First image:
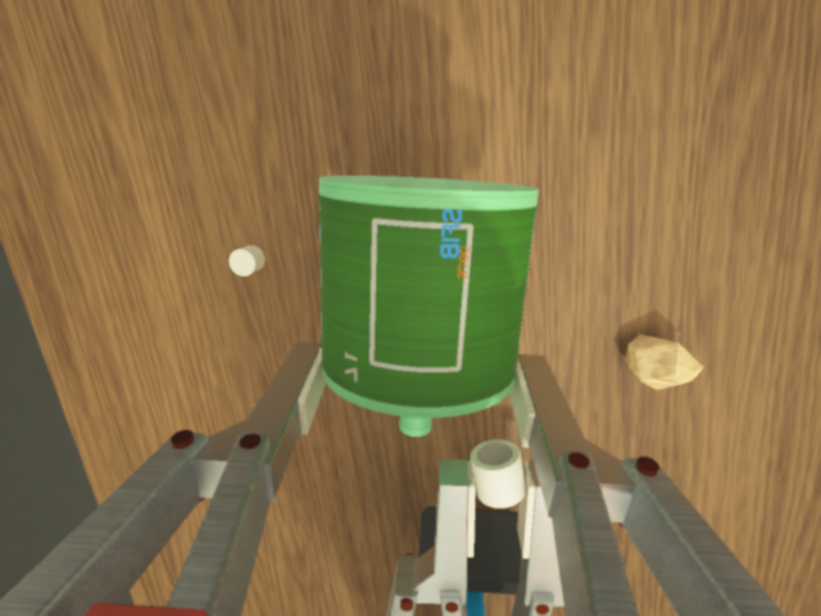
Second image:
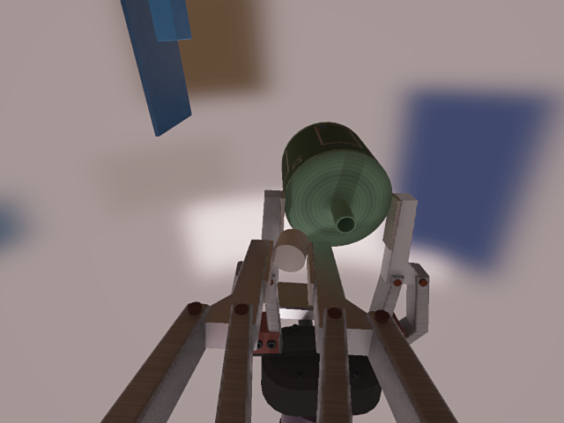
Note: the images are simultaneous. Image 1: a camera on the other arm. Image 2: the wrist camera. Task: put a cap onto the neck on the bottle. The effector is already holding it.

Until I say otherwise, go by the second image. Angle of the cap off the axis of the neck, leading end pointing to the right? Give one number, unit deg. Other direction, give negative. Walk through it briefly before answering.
Leading end at (293, 241)
10 mm back along its center line: (289, 254)
If it were straight, that would be at (295, 254)
The difference has a component of 5.1 px to the left
At about 2.19 px/mm, that's 5.1 / 2.19 = 2.3 mm
Its back end leans asin(2.3 / 10) = 13° that way, so its leading end points to the right
Answer: 13

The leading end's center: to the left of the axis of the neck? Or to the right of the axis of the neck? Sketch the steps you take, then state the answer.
Leading end at (293, 241), neck at (346, 225)
Gap along the axis ≈ 1.9 mm
Pushed straight on, it lands at (293, 239)
Its miss has a component of 54.4 px to the left
Scale that way ≈ 2.08 px/mm
Offset = 54.4 / 2.08 = 26.2 mm
Answer: left

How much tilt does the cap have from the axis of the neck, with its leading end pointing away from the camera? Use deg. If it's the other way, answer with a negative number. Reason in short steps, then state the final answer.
Leading end at (293, 241)
10 mm back along its center line: (289, 254)
If it were straight, that would be at (295, 254)
The difference has a component of 1.0 px nearer to the camera
At about 1.75 px/mm, that's 1.0 / 1.75 = 0.6 mm
Its back end leans asin(0.6 / 10) = 3° that way, so its leading end points further from the camera
Answer: 3

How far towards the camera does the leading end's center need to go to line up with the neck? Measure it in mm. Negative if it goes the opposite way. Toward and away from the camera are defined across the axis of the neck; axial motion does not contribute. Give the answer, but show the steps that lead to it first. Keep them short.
The second image: leading end at (293, 241), neck at (346, 225)
The first image: leading end at (494, 453), neck at (415, 427)
Let g be the gap along the axis, d the offset away from the second image's camera, and s the offset to the right in the second image
s ≈ -26.2 mm
In the second image it looks -0.7 mm out along the axis: 0.58 g + 0.81 d + 0.12 s = -0.7
In the first image it looks 6.4 mm out along the axis: 0.84 g + 0.52 d - 0.15 s = 6.4
Solving: g = 1.9 mm, d = 1.6 mm
Answer: 1.6
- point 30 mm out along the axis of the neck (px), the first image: (411, 503)
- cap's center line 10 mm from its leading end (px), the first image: (499, 480)
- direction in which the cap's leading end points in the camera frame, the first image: [-0.19, -0.94, -0.28]
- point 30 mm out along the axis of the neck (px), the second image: (361, 266)
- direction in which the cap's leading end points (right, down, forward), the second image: [0.20, -0.49, 0.85]
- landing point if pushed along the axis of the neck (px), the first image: (495, 448)

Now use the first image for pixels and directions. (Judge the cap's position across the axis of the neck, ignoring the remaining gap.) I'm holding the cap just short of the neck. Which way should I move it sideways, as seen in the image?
Left.

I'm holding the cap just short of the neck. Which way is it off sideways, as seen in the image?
Right.
